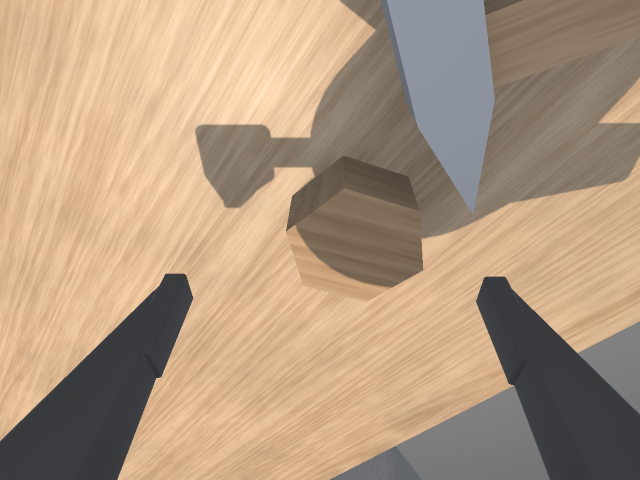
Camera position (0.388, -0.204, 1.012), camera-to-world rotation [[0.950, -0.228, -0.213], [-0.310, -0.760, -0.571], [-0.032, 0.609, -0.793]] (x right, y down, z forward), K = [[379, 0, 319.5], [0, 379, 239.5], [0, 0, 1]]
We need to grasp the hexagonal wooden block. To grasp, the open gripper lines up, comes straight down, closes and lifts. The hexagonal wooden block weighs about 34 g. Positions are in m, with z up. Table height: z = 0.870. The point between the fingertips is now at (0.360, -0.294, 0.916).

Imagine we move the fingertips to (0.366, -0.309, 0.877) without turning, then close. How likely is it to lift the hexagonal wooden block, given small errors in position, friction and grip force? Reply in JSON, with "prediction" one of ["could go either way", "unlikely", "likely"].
{"prediction": "could go either way"}
